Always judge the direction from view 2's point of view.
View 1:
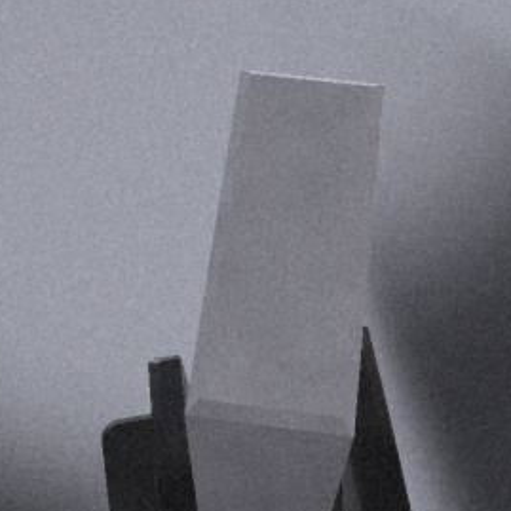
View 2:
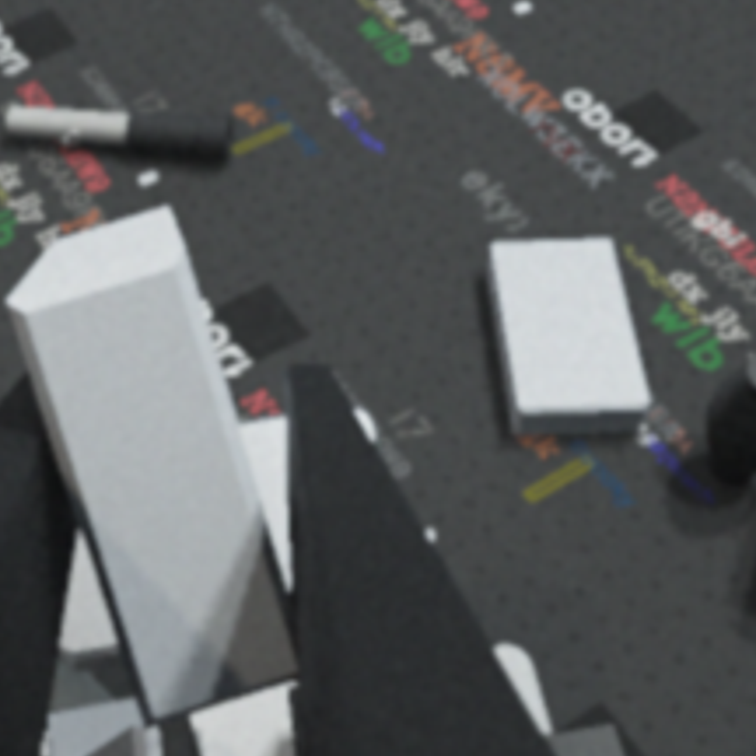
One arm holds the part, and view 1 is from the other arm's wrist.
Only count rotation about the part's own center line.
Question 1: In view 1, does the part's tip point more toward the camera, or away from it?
toward
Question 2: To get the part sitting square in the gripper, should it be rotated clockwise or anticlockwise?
clockwise
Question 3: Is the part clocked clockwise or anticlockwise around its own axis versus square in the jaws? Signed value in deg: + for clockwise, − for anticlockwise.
-15
